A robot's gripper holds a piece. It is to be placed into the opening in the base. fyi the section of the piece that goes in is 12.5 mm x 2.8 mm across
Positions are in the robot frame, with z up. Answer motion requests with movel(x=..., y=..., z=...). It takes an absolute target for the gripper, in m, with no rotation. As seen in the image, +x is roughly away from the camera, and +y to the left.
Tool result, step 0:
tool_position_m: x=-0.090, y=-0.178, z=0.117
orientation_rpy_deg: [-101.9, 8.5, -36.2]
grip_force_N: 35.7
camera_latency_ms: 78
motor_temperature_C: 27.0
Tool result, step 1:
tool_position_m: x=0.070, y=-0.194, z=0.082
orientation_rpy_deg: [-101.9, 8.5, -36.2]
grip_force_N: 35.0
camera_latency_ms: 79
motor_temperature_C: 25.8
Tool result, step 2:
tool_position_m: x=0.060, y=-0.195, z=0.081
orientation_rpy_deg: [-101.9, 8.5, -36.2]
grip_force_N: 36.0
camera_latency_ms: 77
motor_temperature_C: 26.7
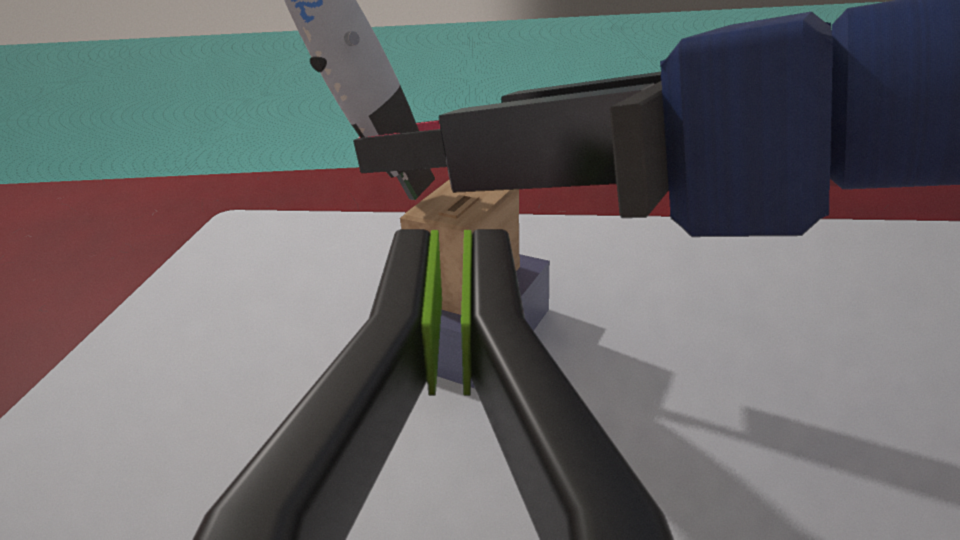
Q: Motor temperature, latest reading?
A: 26.7 C
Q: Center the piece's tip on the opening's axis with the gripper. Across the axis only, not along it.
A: movel(x=0.050, y=-0.207, z=0.081)
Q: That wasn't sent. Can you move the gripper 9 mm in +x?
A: movel(x=0.069, y=-0.195, z=0.081)
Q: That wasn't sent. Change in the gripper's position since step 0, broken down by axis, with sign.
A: x=0.150, y=-0.017, z=-0.036
